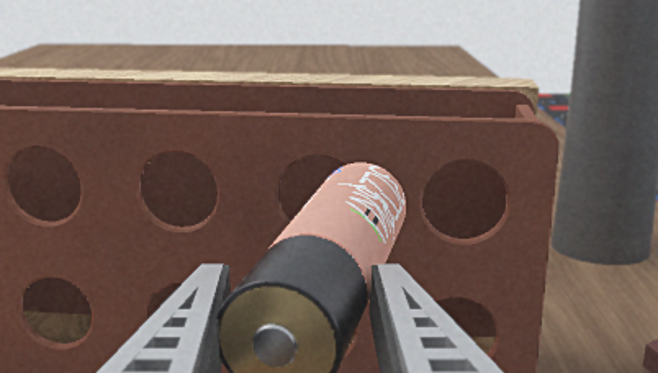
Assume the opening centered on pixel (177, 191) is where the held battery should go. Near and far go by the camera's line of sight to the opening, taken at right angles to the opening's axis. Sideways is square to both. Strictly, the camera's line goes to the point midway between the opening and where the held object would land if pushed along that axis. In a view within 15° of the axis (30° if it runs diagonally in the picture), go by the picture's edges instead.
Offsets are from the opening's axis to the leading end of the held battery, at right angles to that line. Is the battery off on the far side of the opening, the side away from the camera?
No
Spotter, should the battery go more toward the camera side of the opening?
No
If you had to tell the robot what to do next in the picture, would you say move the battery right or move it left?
I'd say move it left.
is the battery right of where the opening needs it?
yes
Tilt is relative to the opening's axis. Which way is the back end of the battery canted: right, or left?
It's canted left.
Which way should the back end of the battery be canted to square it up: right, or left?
It should be canted right.
